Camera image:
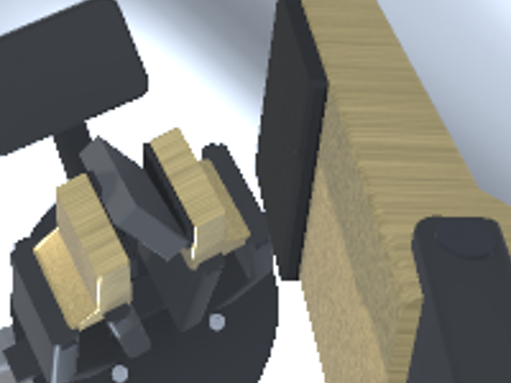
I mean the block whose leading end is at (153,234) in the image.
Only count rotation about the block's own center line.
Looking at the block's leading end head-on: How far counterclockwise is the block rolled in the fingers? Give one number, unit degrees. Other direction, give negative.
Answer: 25

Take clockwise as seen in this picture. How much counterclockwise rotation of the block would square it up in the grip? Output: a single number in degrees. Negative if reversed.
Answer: -25
